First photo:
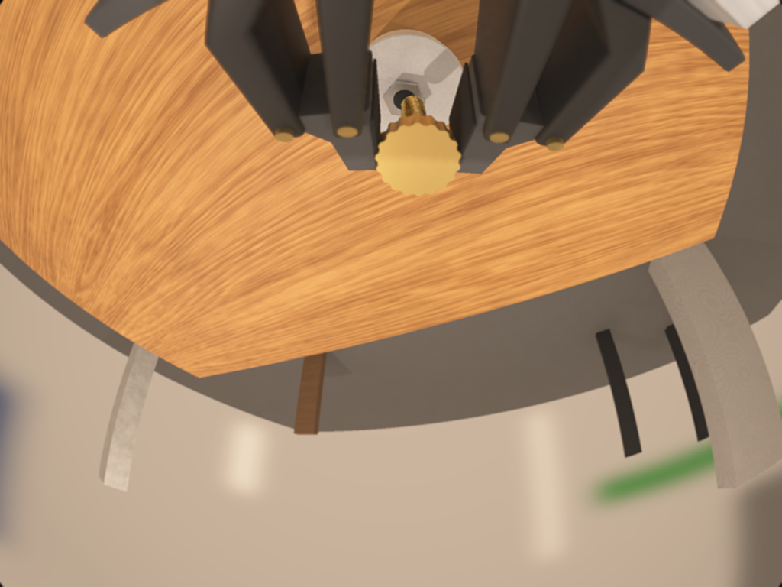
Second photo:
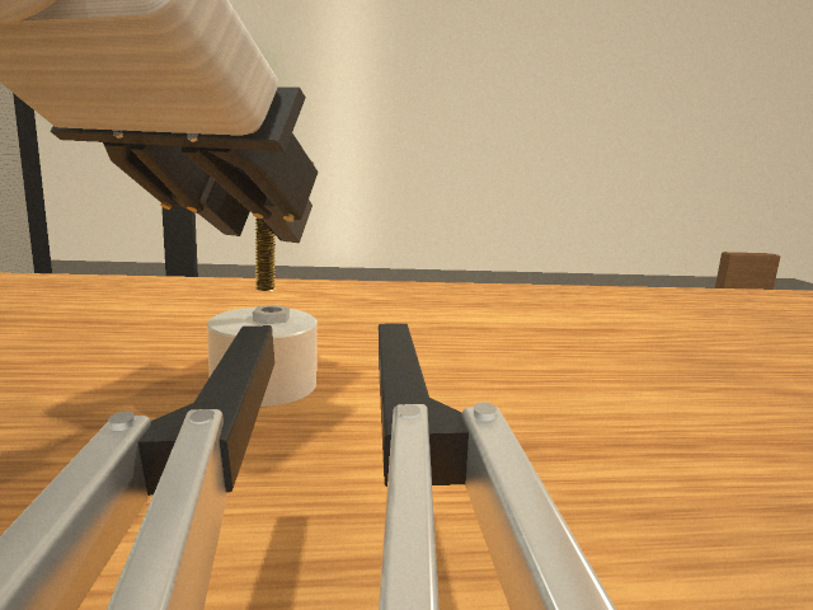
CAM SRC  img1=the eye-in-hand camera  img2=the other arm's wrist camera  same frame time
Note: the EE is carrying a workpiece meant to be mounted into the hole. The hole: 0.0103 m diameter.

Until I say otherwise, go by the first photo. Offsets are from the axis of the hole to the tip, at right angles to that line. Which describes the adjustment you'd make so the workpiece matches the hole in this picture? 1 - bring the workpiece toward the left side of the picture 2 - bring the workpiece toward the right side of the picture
1
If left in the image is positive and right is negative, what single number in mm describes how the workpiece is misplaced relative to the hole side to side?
-3.2 mm
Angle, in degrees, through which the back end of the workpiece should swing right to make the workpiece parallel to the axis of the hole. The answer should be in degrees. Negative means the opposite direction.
+1
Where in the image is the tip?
(412, 106)
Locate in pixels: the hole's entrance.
(404, 100)
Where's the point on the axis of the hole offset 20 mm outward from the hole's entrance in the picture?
(405, 114)
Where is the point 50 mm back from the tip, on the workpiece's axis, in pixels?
(418, 159)
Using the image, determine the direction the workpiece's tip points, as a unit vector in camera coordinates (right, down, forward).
[0.03, -0.80, 0.60]
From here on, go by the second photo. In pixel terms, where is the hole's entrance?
(271, 309)
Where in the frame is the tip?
(265, 289)
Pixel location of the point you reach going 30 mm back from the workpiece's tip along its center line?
(265, 229)
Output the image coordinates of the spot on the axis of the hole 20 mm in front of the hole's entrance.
(271, 270)
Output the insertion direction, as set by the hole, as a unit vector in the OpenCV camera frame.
[-0.05, 0.97, 0.25]
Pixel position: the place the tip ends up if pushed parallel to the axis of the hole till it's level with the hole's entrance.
(265, 308)
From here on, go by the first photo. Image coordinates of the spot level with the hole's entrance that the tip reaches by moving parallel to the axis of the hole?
(411, 99)
